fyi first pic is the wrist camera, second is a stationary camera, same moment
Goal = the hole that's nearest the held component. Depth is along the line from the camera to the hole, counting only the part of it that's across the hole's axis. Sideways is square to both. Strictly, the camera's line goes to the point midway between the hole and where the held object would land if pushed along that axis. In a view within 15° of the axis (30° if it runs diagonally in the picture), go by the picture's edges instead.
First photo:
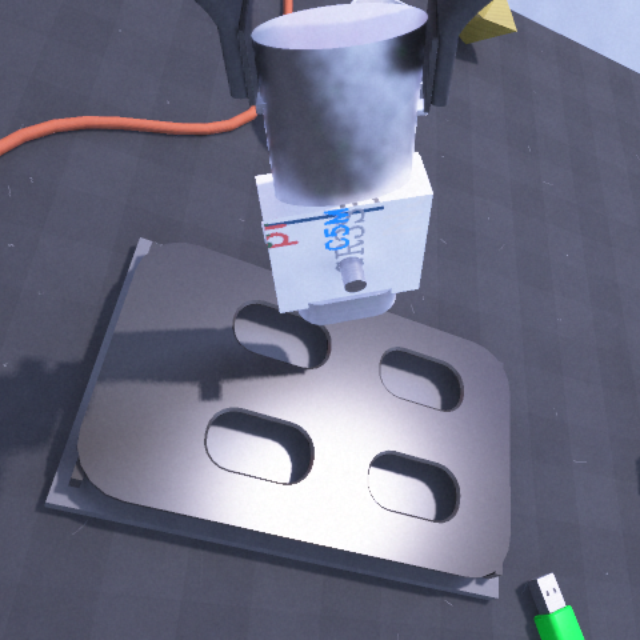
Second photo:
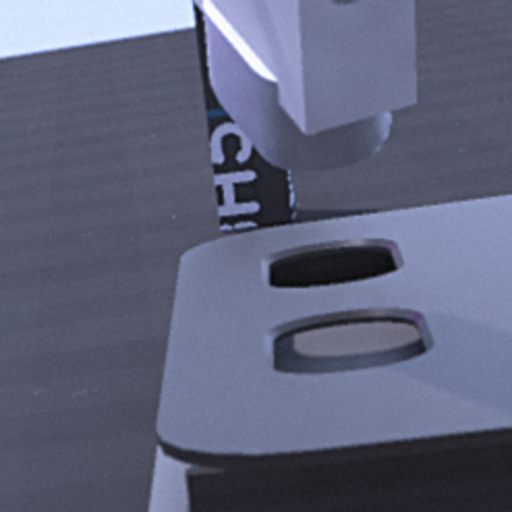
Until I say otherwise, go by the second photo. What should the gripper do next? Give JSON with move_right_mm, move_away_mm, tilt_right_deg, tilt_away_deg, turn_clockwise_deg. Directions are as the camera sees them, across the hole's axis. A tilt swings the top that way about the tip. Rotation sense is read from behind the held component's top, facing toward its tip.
{"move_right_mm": 2.8, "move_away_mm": -10.4, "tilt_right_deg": -3, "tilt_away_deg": 24, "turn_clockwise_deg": 19}

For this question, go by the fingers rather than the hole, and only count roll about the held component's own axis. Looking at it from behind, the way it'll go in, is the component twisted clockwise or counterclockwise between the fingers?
counterclockwise

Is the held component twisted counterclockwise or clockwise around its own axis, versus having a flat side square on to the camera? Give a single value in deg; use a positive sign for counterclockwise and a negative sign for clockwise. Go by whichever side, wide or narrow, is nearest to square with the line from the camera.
20

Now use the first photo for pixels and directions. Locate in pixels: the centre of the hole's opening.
(283, 334)

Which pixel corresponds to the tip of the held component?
(345, 298)

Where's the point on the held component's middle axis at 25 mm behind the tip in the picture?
(345, 253)

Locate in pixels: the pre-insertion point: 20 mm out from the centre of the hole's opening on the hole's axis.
(304, 307)

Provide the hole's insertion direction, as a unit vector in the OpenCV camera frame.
[-0.44, 0.44, 0.78]

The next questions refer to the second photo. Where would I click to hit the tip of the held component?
(298, 112)

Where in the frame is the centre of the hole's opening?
(346, 339)

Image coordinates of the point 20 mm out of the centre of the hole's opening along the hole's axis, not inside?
(329, 186)

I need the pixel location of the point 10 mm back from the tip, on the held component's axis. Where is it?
(294, 44)

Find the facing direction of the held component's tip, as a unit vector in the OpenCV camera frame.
[0.18, 0.76, 0.63]

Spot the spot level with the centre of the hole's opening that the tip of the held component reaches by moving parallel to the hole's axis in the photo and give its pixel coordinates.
(323, 324)

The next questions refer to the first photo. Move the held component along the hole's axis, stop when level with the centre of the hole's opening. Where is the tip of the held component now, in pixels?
(312, 337)
